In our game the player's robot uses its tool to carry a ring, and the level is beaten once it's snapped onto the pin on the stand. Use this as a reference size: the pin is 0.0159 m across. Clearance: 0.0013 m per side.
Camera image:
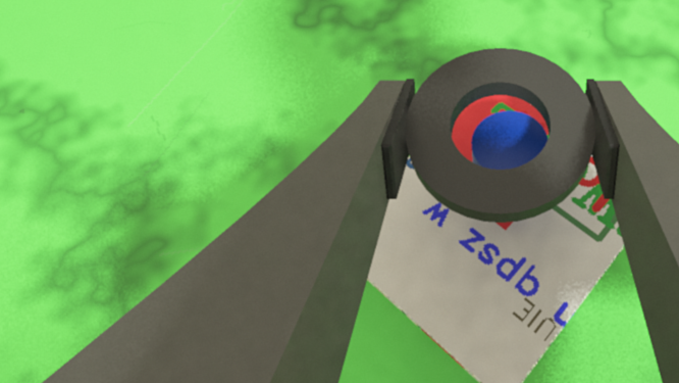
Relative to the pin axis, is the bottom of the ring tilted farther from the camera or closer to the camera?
farther
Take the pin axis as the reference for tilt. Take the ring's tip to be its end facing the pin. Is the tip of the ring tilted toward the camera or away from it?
away
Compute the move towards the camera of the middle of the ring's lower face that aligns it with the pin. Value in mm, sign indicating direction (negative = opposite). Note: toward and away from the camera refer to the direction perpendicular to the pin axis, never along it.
-3.3
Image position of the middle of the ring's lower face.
[500, 136]
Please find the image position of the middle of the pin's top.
[509, 142]
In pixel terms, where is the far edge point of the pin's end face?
[510, 110]
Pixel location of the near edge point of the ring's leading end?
[498, 223]
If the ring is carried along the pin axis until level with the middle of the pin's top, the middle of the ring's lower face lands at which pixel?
[500, 156]
